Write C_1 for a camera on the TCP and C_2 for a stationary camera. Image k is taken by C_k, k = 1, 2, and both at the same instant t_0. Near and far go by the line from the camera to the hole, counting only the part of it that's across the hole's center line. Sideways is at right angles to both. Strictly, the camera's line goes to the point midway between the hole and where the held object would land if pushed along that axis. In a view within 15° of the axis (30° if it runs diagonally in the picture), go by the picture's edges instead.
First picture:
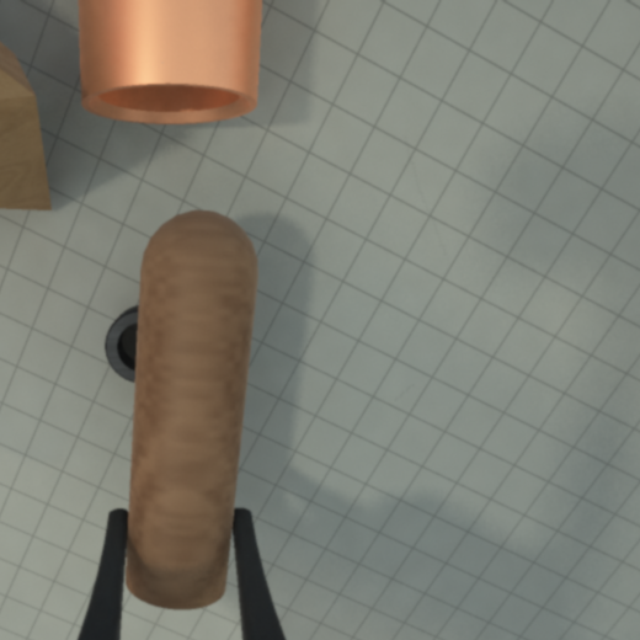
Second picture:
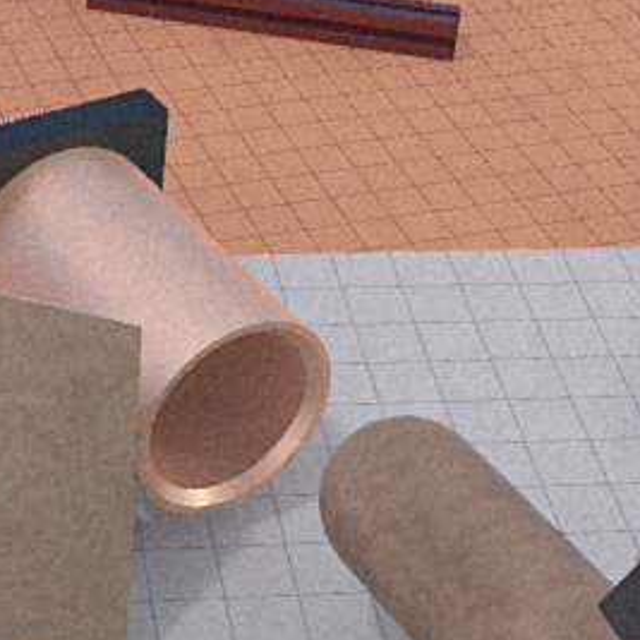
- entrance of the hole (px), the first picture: (169, 106)
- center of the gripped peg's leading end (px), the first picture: (203, 211)
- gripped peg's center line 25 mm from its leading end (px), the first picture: (195, 326)
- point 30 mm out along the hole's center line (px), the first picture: (167, 251)
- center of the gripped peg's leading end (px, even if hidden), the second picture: (358, 452)
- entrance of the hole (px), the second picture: (236, 419)
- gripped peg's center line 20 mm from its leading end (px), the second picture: (432, 530)
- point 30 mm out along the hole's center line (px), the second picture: (344, 530)
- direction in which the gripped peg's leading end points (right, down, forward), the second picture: [-0.48, -0.51, 0.71]
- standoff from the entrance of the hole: 21.7 mm
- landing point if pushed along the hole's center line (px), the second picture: (279, 375)
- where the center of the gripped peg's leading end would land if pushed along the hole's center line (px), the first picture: (206, 99)

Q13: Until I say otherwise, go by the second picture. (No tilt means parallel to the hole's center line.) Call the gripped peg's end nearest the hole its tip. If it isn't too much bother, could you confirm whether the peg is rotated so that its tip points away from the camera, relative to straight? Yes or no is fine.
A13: Yes

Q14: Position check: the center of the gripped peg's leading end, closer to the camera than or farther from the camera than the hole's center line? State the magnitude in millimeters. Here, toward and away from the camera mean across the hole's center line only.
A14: 0.0 mm
